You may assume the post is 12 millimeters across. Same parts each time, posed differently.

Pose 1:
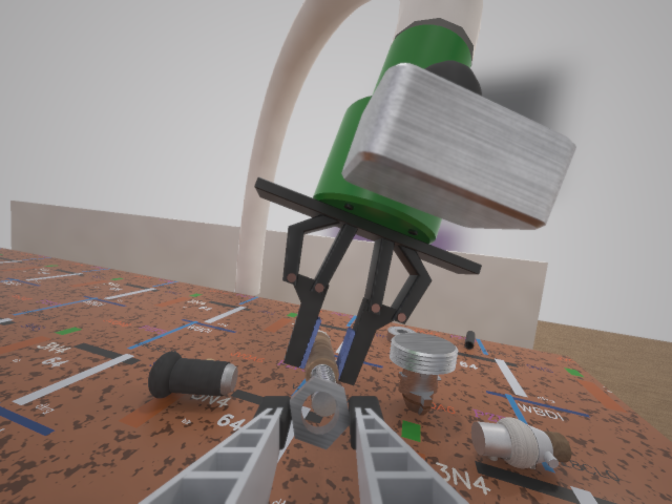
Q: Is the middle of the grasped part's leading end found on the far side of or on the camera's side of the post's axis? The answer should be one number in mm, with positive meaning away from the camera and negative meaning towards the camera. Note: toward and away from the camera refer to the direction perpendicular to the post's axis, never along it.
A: -2.9

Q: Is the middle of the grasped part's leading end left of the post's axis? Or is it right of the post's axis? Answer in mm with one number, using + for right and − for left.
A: -2.9

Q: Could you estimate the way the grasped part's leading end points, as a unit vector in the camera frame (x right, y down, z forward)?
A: [-0.11, 0.34, 0.94]

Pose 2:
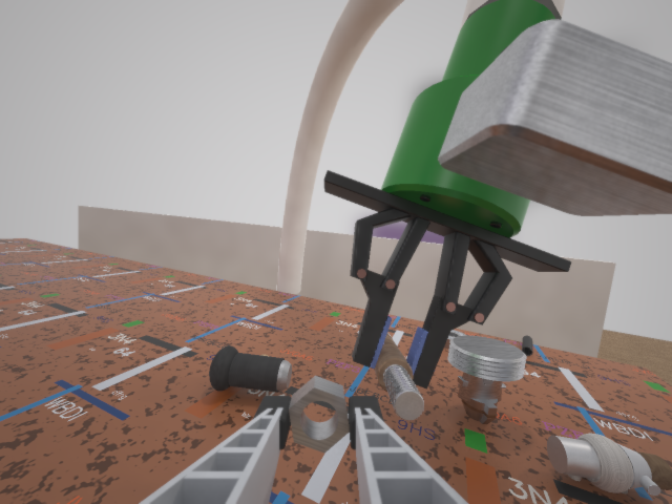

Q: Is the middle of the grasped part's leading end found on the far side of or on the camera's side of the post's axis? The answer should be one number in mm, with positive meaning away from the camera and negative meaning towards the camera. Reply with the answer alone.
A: -6.9

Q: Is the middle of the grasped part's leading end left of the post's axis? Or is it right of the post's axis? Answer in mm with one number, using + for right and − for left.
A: -32.9

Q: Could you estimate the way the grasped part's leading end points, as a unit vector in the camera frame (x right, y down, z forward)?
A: [-0.03, 0.03, 1.00]

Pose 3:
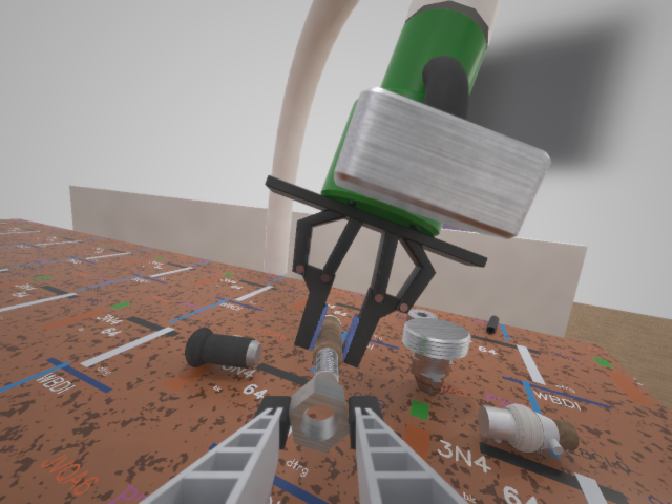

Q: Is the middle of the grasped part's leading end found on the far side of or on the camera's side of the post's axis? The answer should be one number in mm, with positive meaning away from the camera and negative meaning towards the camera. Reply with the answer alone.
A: -3.9

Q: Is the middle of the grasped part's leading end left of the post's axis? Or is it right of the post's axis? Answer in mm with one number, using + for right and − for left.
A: -1.6

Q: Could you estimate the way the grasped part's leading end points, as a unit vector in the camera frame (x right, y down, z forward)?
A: [-0.05, -0.09, 1.00]

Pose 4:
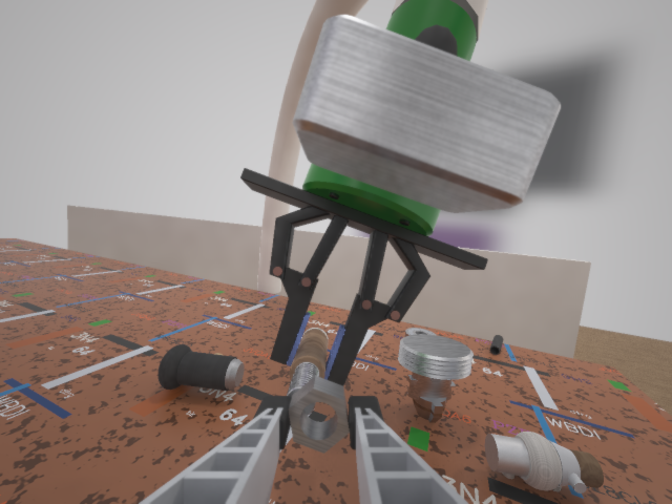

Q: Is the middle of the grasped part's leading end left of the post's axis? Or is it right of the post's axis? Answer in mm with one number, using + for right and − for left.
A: +7.7

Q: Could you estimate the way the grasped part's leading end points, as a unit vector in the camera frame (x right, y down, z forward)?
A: [0.01, 0.00, 1.00]

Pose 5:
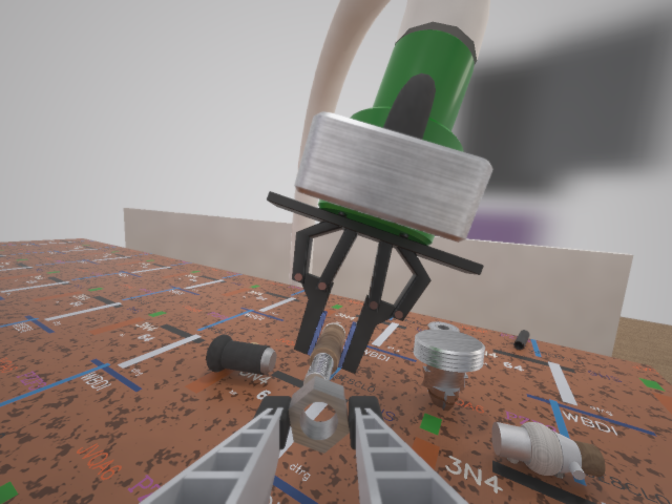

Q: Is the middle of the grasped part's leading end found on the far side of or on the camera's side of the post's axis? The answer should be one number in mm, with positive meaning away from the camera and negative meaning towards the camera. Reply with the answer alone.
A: -8.6

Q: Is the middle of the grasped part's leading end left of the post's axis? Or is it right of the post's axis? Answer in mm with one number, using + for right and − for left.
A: +4.7

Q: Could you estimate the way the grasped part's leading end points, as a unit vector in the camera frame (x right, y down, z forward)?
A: [0.00, 0.00, 1.00]

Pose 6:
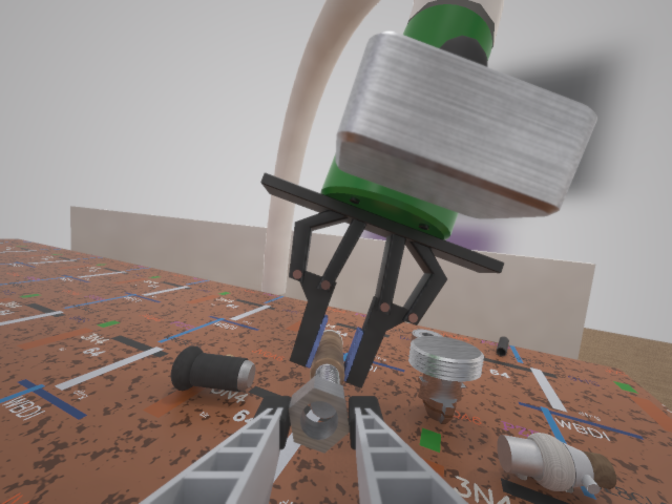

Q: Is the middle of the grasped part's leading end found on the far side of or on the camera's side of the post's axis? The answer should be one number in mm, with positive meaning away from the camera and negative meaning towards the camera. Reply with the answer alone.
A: -1.1

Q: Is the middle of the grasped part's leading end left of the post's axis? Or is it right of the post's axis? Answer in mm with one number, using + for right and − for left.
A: -1.8

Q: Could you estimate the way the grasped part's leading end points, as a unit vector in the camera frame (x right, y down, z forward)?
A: [-0.02, 0.03, 1.00]

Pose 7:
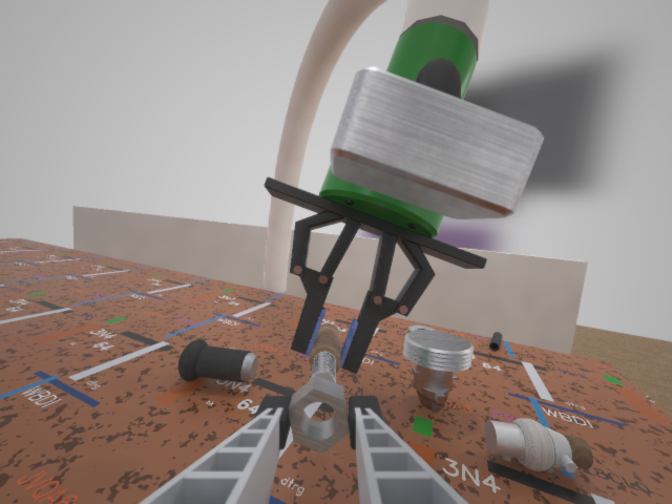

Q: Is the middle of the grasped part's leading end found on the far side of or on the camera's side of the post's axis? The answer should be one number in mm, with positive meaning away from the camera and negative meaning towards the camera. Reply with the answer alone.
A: 0.0

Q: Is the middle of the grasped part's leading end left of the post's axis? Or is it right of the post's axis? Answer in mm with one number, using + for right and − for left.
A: 0.0

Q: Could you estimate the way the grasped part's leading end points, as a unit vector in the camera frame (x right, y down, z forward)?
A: [0.00, 0.00, 1.00]

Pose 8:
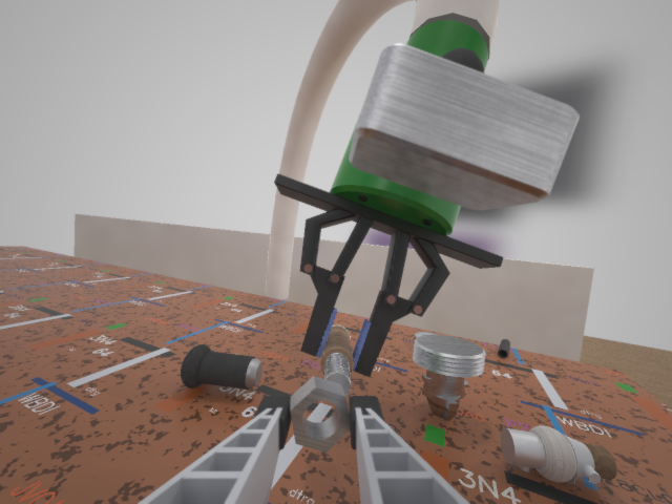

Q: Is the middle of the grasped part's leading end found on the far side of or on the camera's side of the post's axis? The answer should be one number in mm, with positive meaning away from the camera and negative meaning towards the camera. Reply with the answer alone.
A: +3.1

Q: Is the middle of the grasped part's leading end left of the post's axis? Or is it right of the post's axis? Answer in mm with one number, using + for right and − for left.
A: -7.0

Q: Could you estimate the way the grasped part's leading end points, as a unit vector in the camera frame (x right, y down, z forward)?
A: [-0.16, 0.05, 0.99]
